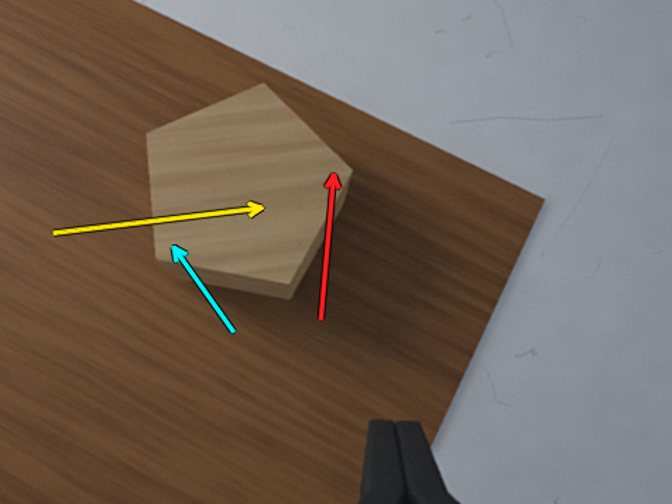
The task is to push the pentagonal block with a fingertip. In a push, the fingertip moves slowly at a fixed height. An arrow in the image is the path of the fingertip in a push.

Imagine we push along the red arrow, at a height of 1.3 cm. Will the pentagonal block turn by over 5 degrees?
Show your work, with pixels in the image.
The push goes from (321, 318) to (333, 175).
In the image, it goes mostly up.
The center of mass is at (246, 201). Projected to the push's height, it's at (247, 205).
The push's line passes right of the center of mass.
Pushing up, right of the center of mass, turns it counterclockwise.
Answer: Yes.
